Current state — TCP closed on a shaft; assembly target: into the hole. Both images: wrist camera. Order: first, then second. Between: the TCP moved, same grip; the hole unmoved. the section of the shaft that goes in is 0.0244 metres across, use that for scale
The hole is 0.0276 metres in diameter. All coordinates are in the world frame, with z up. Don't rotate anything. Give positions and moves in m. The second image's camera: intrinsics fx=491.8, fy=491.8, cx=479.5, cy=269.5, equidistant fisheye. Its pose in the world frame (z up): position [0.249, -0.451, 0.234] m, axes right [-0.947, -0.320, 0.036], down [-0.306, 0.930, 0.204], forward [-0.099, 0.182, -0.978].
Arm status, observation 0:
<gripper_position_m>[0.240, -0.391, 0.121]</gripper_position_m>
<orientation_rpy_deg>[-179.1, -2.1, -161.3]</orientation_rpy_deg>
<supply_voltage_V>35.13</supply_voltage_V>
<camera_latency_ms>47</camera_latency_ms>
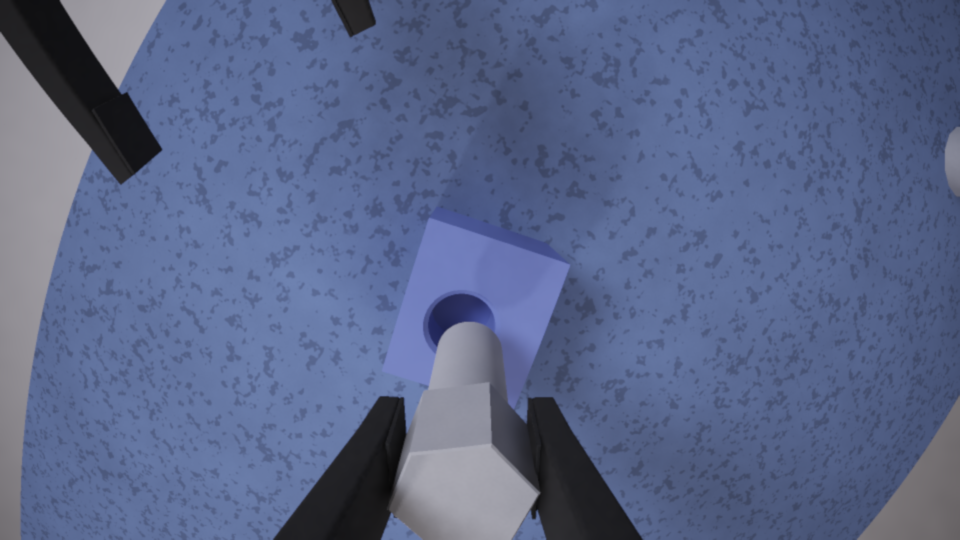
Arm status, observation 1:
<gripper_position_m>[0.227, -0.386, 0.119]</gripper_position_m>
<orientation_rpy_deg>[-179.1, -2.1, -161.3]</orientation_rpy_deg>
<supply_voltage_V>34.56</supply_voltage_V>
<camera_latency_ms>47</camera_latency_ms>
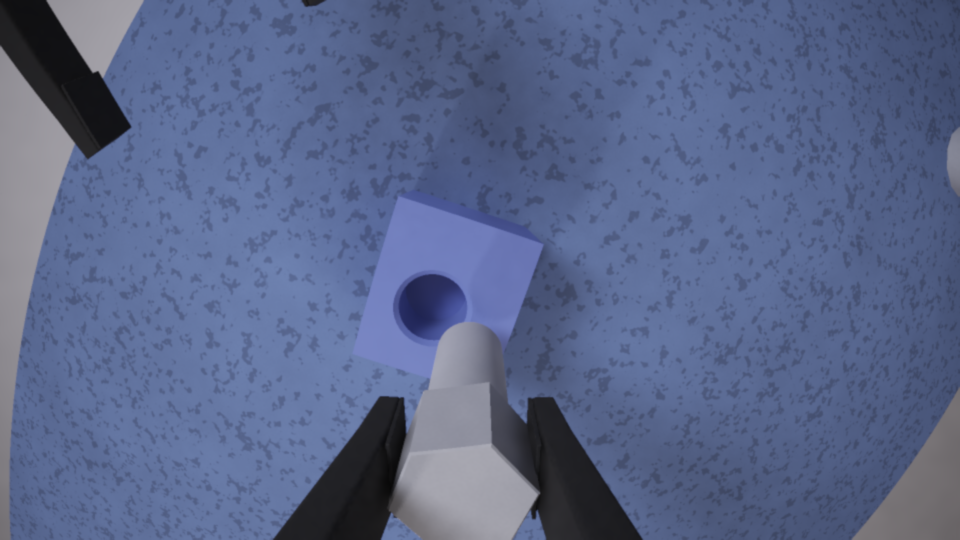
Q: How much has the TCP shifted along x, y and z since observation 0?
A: [-0.013, 0.005, -0.002]
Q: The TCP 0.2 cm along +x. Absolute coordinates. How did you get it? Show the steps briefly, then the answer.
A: Now at [0.227, -0.386, 0.119]
Move by [0.002, 0.000, 0.000]
x: 0.227 + 0.002 = 0.229
y: -0.386 + 0.000 = -0.386
z: 0.119 + 0.000 = 0.119
Final answer: [0.229, -0.386, 0.119]
